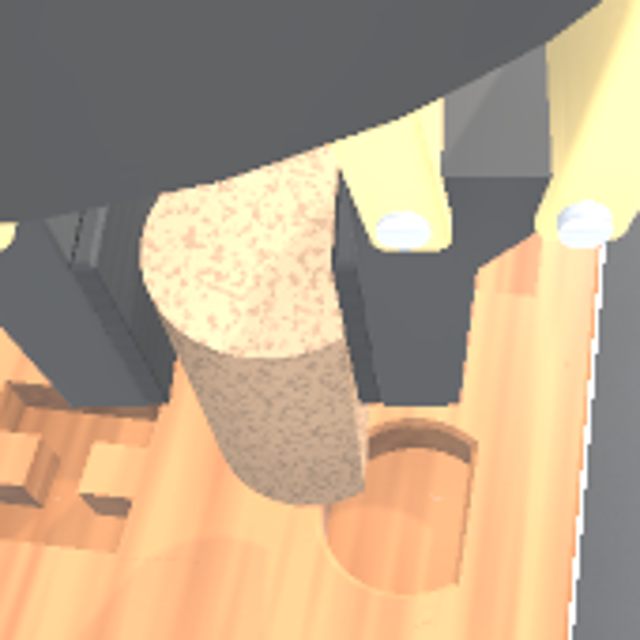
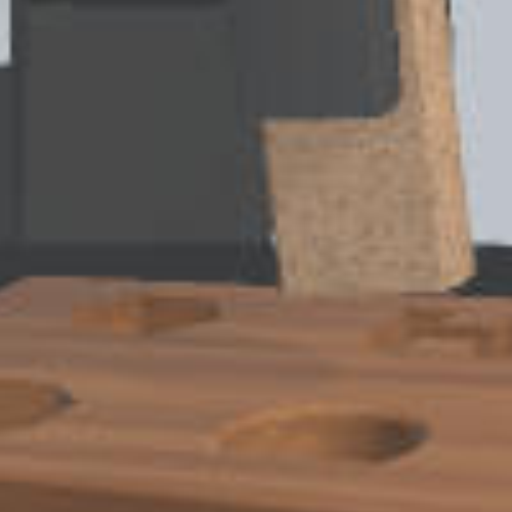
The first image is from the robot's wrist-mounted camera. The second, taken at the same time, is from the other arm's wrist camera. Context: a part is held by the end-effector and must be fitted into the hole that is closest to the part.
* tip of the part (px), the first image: [313, 415]
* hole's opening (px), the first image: [410, 504]
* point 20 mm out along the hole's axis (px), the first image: [402, 450]
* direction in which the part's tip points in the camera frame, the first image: [-0.05, 0.44, 0.90]
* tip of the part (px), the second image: [376, 277]
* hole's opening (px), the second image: [317, 436]
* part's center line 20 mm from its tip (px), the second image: [360, 135]
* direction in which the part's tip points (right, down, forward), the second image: [0.12, 0.99, 0.09]
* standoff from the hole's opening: 19 mm
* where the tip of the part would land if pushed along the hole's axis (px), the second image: [384, 410]
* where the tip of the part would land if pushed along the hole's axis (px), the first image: [329, 468]

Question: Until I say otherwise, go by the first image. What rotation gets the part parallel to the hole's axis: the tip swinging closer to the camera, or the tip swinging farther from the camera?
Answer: closer

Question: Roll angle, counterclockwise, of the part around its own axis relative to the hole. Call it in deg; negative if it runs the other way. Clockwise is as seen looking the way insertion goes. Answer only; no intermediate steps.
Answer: 8

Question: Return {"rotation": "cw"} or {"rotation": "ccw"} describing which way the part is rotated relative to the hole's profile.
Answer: {"rotation": "ccw"}

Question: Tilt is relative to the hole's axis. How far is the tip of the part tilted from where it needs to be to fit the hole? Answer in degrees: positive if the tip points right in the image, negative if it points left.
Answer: -2°

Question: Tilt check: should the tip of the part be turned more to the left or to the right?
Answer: right

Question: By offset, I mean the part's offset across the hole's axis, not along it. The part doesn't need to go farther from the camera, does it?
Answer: No, it doesn't.

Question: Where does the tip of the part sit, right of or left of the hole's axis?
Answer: left

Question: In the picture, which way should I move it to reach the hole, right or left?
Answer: right

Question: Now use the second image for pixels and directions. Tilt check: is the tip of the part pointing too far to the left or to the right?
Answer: right

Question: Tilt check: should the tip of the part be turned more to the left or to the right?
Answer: left
